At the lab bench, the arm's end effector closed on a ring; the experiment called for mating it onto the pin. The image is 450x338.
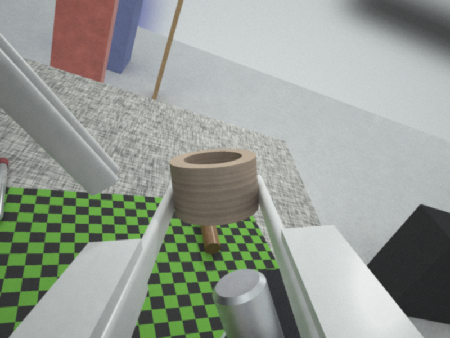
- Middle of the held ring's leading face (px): (217, 208)
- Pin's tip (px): (237, 282)
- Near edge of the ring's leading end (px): (222, 225)
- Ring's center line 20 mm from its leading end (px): (213, 160)
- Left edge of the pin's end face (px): (215, 290)
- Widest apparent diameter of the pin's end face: 46 px
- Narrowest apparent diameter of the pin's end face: 25 px
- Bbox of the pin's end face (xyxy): [215, 268, 259, 297]
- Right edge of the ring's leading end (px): (257, 203)
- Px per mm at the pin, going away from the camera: 1.4
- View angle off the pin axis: 59 degrees
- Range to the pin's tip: 13.9 cm
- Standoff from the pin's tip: 28.4 mm
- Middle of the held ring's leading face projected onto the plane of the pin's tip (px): (237, 269)
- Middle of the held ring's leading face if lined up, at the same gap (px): (215, 217)
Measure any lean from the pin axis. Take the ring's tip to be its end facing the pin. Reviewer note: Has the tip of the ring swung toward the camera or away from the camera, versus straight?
The tip has swung 3° away from the camera.
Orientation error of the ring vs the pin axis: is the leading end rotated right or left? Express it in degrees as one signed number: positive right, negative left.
-13
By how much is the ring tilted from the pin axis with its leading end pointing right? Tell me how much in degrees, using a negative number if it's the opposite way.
-13
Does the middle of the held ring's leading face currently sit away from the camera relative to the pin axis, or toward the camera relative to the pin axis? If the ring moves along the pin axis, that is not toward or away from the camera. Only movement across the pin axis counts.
Away
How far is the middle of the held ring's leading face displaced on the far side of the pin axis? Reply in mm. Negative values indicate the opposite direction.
+9.7
